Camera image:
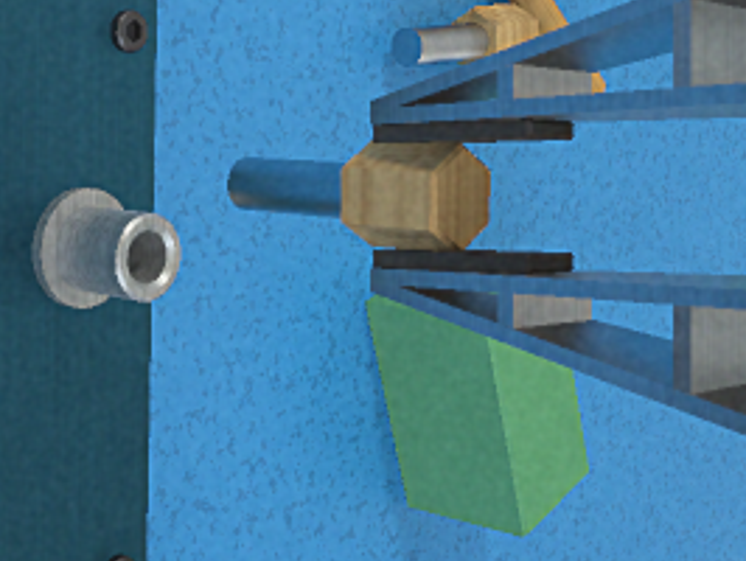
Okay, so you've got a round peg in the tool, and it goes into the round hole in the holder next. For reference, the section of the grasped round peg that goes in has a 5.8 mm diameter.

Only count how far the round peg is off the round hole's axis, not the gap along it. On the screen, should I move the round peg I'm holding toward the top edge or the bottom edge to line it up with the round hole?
bottom
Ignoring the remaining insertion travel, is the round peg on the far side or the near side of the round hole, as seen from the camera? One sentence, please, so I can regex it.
It is on the far side.
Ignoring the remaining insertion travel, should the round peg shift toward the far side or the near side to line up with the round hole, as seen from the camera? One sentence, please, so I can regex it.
It should shift toward the near side.
